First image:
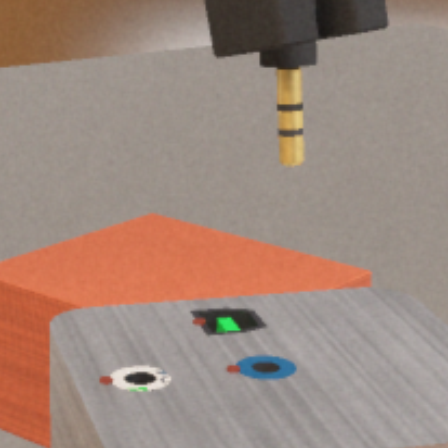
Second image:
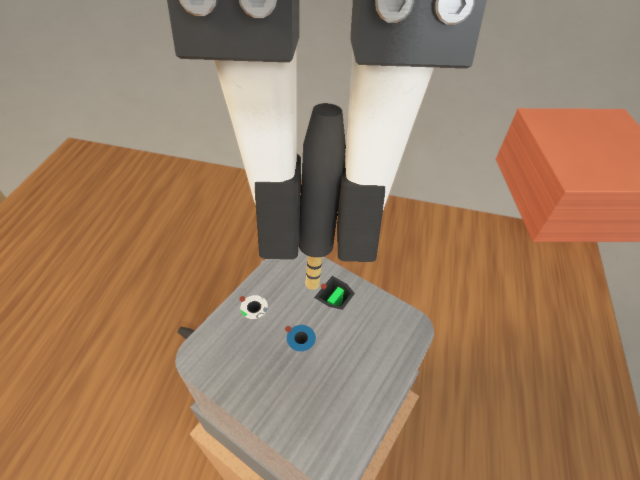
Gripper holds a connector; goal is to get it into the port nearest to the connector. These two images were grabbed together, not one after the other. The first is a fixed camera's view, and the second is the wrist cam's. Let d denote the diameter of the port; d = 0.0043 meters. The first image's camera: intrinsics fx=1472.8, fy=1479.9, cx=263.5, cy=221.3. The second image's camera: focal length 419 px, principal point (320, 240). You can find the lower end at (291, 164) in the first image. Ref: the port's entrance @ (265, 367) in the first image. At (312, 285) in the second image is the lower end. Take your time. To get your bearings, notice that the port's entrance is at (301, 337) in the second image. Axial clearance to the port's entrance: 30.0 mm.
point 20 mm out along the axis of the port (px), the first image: (270, 236)
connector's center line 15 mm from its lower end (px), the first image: (288, 57)
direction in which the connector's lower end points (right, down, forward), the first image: [0.04, 0.98, 0.18]
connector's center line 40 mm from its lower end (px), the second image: (324, 143)
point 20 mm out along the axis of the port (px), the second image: (300, 303)
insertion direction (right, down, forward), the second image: [-0.02, 0.64, 0.77]
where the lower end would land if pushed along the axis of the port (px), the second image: (311, 340)
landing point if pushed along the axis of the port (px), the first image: (283, 362)
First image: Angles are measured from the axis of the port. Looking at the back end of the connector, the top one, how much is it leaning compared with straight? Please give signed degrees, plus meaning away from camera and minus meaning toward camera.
+6°
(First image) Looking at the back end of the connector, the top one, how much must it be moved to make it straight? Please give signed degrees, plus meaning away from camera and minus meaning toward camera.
-6°
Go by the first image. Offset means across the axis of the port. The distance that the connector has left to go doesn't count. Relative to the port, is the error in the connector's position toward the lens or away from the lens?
Away from the lens
